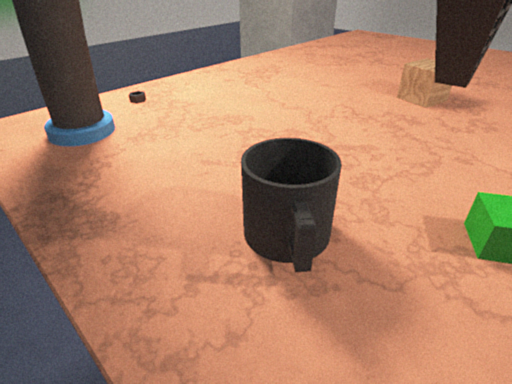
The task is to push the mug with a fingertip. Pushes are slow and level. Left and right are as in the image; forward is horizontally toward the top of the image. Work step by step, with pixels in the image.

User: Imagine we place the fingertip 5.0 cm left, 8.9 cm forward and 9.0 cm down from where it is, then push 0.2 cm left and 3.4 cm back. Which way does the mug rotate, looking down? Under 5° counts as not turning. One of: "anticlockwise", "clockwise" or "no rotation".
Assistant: Center of mass: [289, 208]
Path: [322, 150] to [325, 169]
Looking along the push, its line passes 3.0 cm left of the center of mass.
Pushing on the left turns it clockwise.
Answer: clockwise
